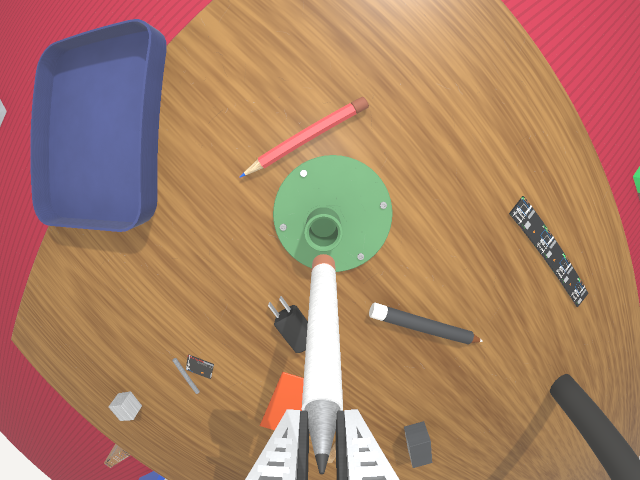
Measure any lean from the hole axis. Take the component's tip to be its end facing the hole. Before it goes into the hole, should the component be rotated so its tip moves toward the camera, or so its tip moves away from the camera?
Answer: It should be rotated so its tip moves away from the camera.
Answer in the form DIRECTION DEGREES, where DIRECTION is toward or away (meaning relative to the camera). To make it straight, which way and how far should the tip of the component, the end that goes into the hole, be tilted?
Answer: away 8
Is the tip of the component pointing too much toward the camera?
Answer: Yes
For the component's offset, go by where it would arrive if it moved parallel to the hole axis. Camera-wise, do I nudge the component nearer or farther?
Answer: nearer
